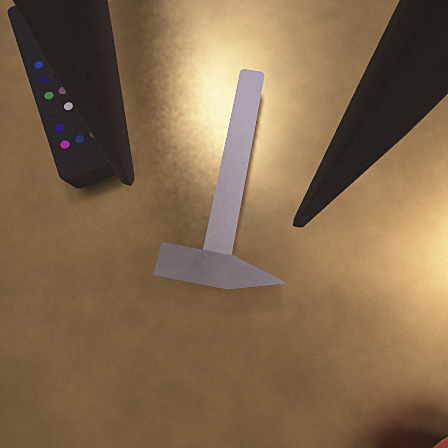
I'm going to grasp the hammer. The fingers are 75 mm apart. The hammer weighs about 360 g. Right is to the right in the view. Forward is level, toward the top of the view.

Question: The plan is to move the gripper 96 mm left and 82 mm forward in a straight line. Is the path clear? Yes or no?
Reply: Yes
